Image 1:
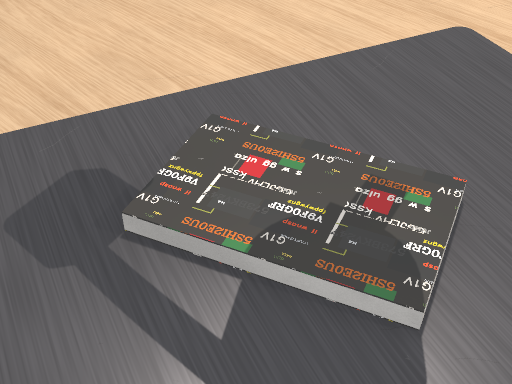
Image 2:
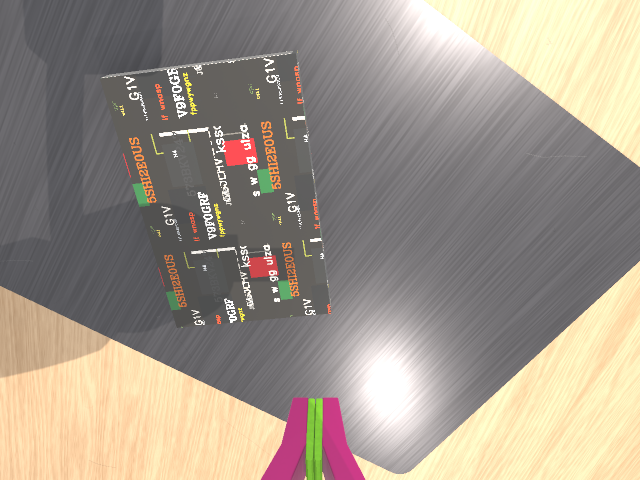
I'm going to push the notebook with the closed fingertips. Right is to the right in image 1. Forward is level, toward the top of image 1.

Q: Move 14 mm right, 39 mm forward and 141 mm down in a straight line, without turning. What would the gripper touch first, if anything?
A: Nothing
